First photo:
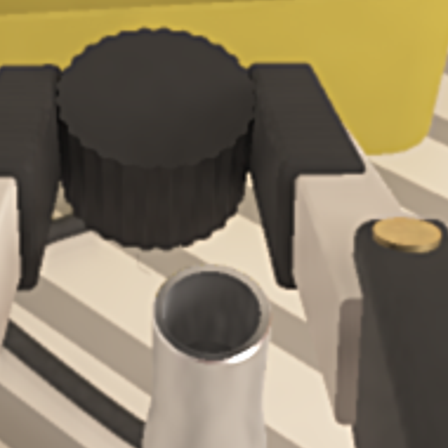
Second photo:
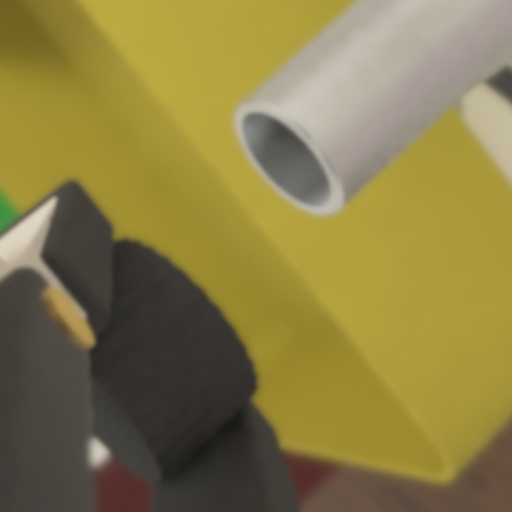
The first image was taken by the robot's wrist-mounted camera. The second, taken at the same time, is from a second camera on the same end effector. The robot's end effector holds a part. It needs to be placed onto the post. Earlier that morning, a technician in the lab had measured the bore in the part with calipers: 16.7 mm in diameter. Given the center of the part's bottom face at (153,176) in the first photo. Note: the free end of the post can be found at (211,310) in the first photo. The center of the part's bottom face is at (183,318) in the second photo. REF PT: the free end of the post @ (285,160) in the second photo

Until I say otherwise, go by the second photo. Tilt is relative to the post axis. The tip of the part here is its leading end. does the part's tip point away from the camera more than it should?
yes

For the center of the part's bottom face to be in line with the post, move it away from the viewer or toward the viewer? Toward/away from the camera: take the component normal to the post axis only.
toward

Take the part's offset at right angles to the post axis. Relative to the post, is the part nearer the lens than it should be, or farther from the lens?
Farther

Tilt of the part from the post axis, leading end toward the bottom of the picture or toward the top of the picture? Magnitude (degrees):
1° down

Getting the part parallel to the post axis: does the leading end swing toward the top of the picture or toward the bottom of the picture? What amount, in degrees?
1° up

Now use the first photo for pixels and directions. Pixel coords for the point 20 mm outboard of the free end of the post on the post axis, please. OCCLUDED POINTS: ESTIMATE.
(217,202)

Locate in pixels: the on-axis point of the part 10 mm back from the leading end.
(155,117)

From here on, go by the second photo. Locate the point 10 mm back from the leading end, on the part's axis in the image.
(114,380)

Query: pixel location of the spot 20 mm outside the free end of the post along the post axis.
(144,287)

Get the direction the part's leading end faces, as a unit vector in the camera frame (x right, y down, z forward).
[0.73, -0.63, 0.28]

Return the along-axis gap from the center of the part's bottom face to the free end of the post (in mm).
16.9

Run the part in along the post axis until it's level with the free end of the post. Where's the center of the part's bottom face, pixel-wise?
(293,217)

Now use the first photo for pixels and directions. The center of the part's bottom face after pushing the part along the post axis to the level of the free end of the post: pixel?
(154,266)

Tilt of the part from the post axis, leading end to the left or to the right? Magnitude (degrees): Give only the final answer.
2° left

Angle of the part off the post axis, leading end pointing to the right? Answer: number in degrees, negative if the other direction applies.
-2
